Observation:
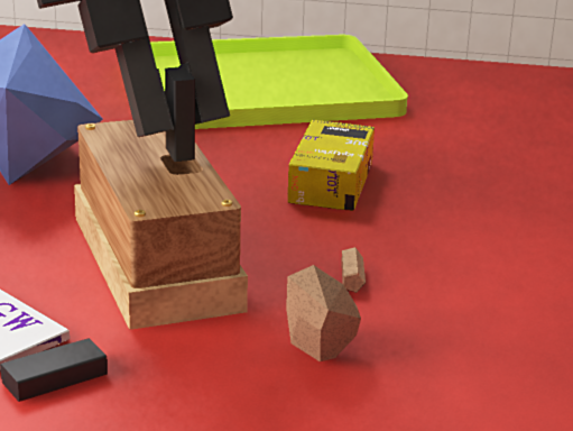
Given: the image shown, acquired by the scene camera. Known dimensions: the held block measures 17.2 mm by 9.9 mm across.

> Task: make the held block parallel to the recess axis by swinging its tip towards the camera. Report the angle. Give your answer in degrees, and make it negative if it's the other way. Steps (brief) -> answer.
Tip at x=180, y=153
30 mm back along its center line: x=179, y=92
If it were straight, that would be at x=179, y=92
The difference has a component of 0.0 px away from the camera
At about 0.81 px/mm, that's 0.0 / 0.81 = 0.0 mm
Its tail end leans asin(0.0 / 30) = 0° that way
=> 0
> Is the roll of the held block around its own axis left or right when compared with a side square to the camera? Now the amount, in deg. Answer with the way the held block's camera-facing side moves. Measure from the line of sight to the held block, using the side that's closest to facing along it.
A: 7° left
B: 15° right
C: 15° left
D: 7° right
B
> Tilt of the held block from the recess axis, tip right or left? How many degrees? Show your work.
Tip at x=180, y=153
30 mm back along its center line: x=179, y=92
If it were straight, that would be at x=179, y=92
The difference has a component of 0.0 px left
At about 2.23 px/mm, that's 0.0 / 2.23 = 0.0 mm
Its tail end leans asin(0.0 / 30) = 0° that way
=> 0°
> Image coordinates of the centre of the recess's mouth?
x=181, y=163
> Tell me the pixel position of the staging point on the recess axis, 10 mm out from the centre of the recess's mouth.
x=181, y=143
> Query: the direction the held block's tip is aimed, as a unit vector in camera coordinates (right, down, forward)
[-0.07, 0.87, 0.49]
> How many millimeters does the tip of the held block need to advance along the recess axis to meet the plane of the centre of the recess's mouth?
4.4 mm
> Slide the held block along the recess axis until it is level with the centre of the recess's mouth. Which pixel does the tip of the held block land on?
x=180, y=162
